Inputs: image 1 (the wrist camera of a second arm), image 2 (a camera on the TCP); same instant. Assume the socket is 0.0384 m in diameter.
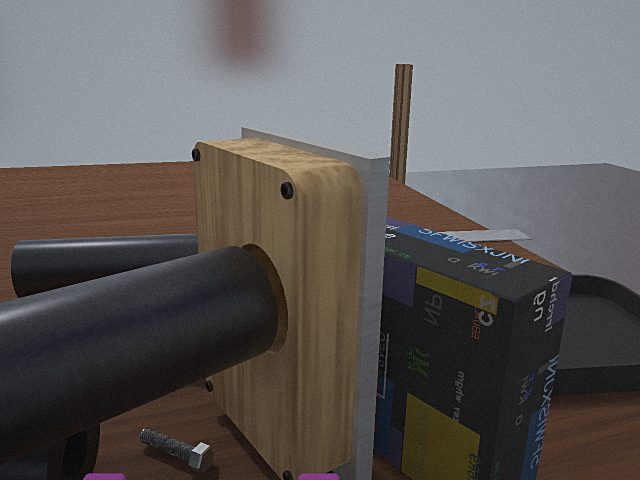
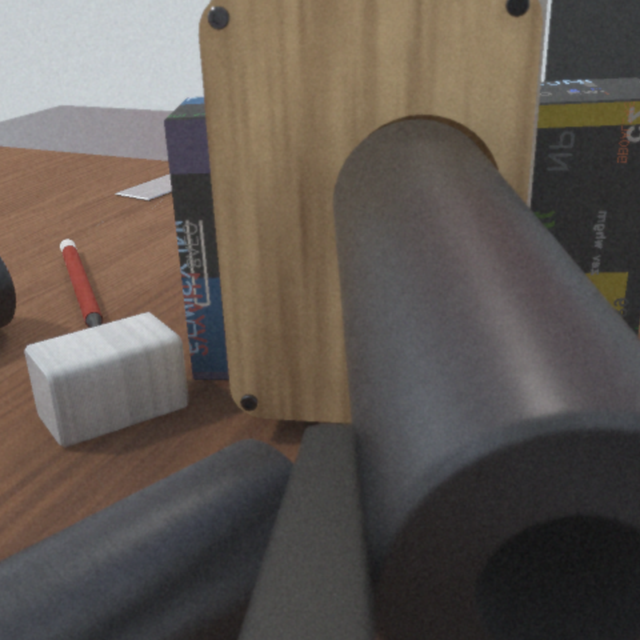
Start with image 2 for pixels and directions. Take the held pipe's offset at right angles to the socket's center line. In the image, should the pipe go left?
No
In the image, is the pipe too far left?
Yes
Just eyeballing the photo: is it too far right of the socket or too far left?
It's too far left.
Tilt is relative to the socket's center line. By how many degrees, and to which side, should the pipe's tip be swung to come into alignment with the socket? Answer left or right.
9.0 degrees, right
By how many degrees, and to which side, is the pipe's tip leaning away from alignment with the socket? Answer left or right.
9.0 degrees, left
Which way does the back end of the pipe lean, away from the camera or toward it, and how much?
Toward the camera, 2.2 degrees.
